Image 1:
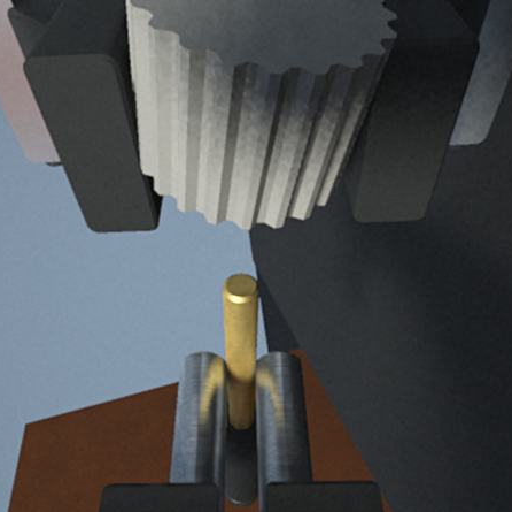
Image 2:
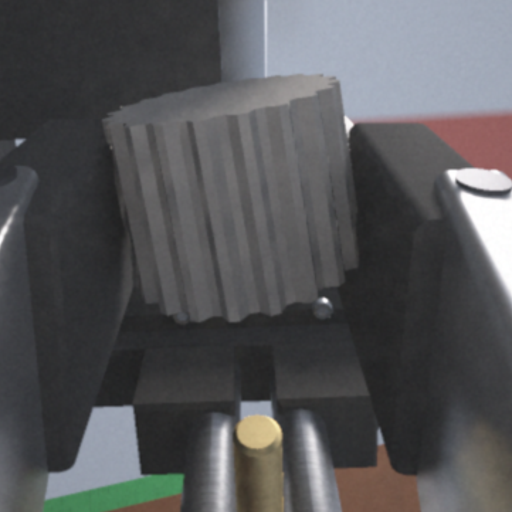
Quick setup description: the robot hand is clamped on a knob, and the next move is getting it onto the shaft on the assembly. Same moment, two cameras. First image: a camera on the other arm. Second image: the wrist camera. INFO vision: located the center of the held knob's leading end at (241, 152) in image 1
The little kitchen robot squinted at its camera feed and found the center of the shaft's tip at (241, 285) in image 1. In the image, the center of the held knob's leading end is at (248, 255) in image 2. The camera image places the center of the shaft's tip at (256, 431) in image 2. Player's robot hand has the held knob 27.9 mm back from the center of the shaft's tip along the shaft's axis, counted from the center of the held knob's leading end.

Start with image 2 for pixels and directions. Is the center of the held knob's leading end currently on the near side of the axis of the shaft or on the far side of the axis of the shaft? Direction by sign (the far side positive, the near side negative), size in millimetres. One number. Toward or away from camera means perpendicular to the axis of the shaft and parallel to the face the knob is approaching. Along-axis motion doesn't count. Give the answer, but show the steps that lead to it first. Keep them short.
Image 2: leading end at (248, 255), shaft at (256, 431)
Image 1: leading end at (241, 152), shaft at (241, 285)
Let g be the gap along the axis, d the offset away from image 2's camera, and s the offset to the right in image 2
s ≈ -0.1 mm
In image 2 it looks 18.6 mm out along the axis: 0.7 g + 0.71 d = 18.6
In image 1 it looks 18.6 mm out along the axis: 0.62 g - 0.78 d = 18.6
Solving: g = 28.1 mm, d = -1.5 mm
So: -1.5
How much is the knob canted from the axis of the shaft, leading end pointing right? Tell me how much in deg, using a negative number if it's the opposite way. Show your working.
Leading end at (248, 255)
20 mm back along its center line: (222, 100)
If it were straight, that would be at (242, 101)
The difference has a component of 20.6 px left
At about 8.39 px/mm, that's 20.6 / 8.39 = 2.5 mm
Its tail end leans asin(2.5 / 20) = 7° that way, so its leading end points right
So: 7
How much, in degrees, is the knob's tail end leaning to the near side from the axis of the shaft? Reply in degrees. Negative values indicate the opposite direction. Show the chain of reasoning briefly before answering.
Leading end at (248, 255)
20 mm back along its center line: (222, 100)
If it were straight, that would be at (242, 101)
The difference has a component of 2.8 px to the far side
At about 1.91 px/mm, that's 2.8 / 1.91 = 1.5 mm
Its tail end leans asin(1.5 / 20) = 4° that way, so its leading end points to the near side
So: -4
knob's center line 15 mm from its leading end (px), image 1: (257, 47)
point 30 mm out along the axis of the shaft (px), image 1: (240, 145)
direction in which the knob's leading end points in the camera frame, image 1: [-0.14, 0.55, 0.82]
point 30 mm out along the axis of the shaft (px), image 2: (248, 234)
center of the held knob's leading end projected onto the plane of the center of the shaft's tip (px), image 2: (256, 440)
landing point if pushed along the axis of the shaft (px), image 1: (241, 279)
